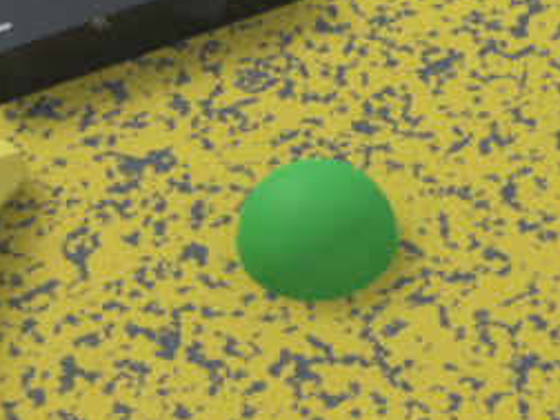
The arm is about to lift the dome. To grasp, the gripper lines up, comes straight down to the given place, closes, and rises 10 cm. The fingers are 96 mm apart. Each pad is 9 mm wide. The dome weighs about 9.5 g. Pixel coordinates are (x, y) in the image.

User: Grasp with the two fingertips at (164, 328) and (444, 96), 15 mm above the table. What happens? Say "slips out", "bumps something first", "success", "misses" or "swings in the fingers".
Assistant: slips out
